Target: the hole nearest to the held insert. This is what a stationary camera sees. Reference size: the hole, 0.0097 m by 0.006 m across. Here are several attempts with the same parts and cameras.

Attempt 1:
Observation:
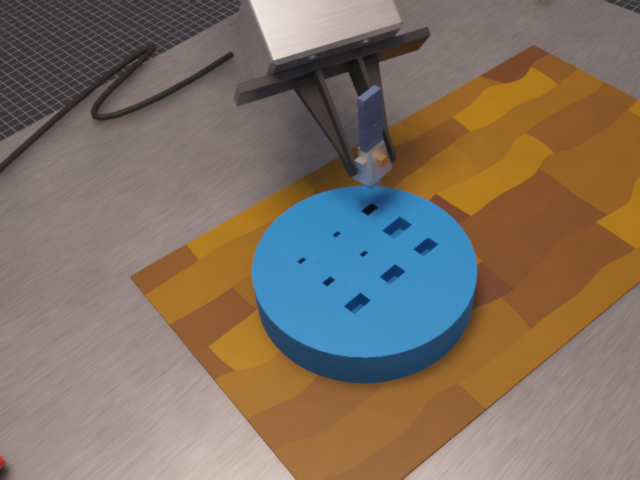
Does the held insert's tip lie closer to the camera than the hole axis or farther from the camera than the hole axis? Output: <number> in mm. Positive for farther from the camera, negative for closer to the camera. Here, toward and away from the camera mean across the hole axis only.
4.2
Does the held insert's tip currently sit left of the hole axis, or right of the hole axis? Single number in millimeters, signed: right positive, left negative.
2.2
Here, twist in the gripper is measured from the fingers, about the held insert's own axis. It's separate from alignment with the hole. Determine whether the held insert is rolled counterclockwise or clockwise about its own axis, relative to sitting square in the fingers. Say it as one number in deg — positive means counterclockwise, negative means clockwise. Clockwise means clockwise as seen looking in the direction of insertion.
24
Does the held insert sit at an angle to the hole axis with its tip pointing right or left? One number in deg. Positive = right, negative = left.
2
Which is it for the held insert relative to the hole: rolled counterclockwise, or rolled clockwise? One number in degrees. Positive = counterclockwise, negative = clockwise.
4
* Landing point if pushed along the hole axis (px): (373, 204)
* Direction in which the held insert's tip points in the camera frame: [0.08, 0.68, 0.73]

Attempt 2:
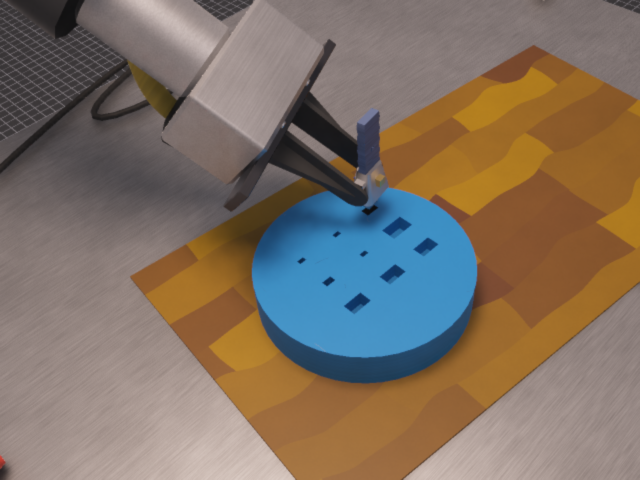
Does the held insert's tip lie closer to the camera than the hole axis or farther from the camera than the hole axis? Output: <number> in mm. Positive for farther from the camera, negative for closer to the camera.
-4.2
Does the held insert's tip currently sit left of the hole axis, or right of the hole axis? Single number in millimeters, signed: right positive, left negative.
0.1
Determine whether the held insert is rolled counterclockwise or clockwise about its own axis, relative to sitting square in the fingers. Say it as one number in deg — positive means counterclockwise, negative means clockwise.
-12
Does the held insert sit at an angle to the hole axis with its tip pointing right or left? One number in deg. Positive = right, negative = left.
0
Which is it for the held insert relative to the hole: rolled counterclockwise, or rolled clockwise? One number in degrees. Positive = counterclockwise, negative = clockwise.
11
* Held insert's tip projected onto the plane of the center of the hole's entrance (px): (370, 214)
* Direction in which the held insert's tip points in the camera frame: [0.06, 0.66, 0.75]

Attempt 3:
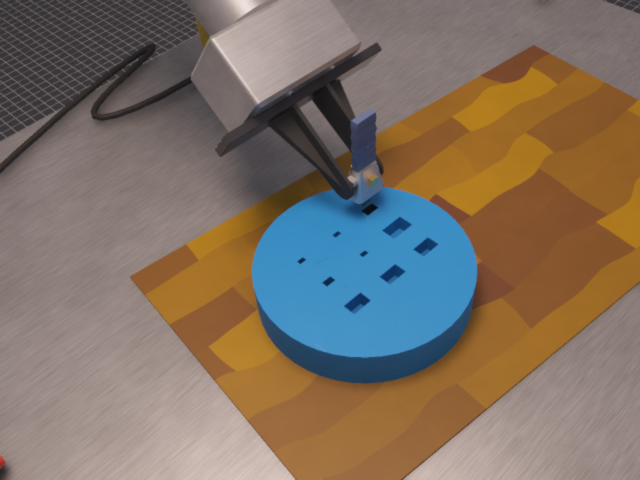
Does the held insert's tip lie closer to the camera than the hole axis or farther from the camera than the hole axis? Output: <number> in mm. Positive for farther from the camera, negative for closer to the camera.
3.6
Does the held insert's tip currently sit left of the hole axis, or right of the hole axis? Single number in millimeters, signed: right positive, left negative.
-3.5
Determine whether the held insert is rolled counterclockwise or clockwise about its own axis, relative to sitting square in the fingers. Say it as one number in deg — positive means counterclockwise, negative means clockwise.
0
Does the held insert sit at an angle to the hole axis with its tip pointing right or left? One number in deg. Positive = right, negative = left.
0
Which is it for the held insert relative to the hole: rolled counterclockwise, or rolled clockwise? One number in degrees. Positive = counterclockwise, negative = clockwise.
0
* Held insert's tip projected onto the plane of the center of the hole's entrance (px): (364, 205)
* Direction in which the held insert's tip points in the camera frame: [0.05, 0.66, 0.75]

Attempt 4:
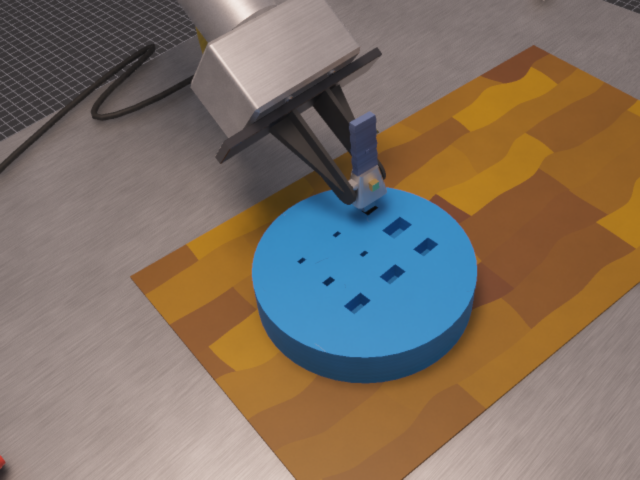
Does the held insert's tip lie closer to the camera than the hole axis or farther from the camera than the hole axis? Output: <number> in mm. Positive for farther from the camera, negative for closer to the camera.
-2.6
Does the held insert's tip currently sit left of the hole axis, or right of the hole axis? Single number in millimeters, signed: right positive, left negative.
-1.7
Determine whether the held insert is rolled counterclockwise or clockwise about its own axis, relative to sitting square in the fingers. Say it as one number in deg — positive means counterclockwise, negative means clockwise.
-5
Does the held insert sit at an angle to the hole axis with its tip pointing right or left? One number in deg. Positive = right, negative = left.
2
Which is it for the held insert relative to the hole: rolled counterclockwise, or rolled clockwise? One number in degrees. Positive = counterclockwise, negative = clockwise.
-5
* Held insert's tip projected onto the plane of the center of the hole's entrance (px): (367, 212)
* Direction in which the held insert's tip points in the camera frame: [0.08, 0.69, 0.72]

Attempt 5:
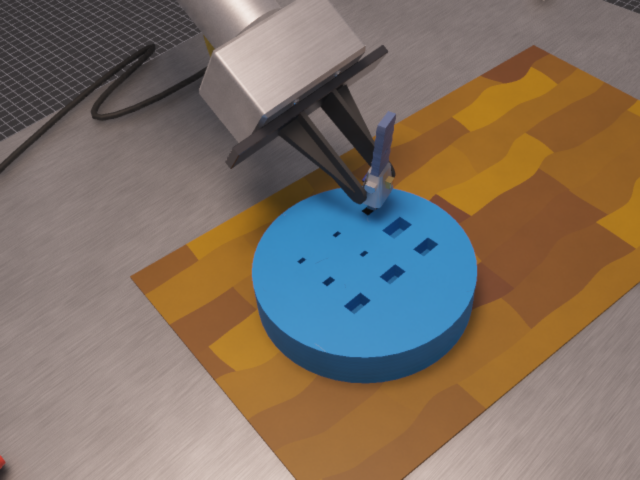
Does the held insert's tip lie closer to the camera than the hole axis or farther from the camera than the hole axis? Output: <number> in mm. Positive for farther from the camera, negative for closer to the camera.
-0.1
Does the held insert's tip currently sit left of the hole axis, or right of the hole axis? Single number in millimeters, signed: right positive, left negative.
2.5
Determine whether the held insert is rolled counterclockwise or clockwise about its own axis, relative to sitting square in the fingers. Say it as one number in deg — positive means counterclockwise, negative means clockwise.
19
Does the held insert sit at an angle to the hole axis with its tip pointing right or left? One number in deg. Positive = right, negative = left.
-6
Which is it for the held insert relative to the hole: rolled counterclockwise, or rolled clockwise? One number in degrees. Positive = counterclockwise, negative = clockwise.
19
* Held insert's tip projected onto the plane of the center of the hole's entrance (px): (373, 209)
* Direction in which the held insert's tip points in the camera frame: [-0.06, 0.67, 0.74]

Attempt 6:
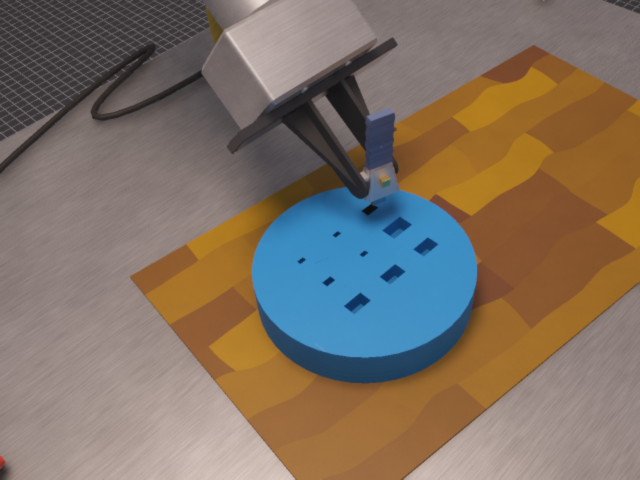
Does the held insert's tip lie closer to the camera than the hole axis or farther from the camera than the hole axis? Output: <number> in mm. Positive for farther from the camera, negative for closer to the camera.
-3.7
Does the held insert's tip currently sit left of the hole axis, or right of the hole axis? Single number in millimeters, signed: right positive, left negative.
4.8
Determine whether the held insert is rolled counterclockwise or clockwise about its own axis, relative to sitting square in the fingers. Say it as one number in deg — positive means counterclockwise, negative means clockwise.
-17
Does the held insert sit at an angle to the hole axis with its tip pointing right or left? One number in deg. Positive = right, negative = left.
-1
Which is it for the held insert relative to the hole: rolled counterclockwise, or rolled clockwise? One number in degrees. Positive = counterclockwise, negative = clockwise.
-17
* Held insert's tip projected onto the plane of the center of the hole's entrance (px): (377, 213)
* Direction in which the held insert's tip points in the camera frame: [0.03, 0.65, 0.76]

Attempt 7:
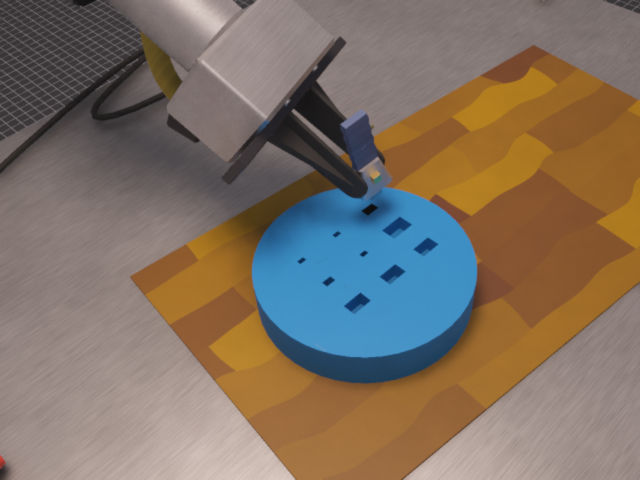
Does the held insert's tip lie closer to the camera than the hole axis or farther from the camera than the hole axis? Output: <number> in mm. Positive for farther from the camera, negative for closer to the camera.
-0.4
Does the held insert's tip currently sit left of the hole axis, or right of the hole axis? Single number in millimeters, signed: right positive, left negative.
2.9
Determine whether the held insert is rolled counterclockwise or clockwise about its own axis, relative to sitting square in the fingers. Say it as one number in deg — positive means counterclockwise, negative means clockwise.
-29
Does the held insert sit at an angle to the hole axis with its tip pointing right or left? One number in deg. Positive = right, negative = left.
10
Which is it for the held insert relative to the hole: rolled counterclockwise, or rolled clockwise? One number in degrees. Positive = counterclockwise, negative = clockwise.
-8
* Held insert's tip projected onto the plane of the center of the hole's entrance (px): (374, 209)
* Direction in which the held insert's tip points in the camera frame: [0.22, 0.55, 0.81]

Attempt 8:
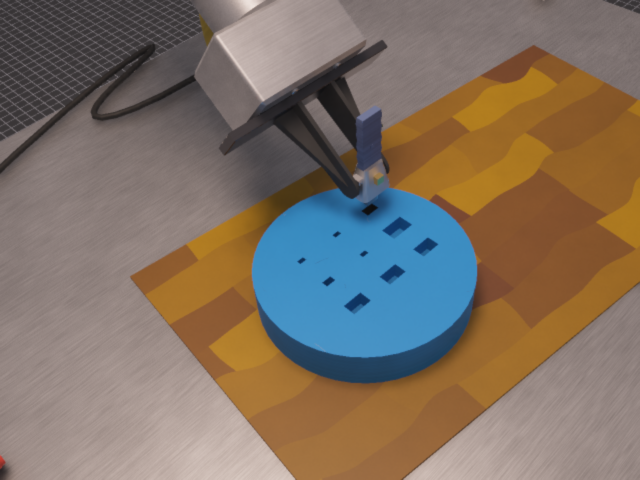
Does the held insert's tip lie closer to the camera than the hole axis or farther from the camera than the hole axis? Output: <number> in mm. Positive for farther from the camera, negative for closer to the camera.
0.0
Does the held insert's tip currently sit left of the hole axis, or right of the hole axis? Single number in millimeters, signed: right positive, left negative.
0.0
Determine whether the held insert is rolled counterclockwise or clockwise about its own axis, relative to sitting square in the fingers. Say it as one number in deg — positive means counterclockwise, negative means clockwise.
0
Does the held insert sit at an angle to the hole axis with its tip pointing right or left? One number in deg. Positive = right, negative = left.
0
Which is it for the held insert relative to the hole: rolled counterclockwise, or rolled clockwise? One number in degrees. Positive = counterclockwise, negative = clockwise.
0
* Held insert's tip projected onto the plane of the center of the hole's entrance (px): (369, 209)
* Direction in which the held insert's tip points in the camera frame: [0.05, 0.67, 0.74]
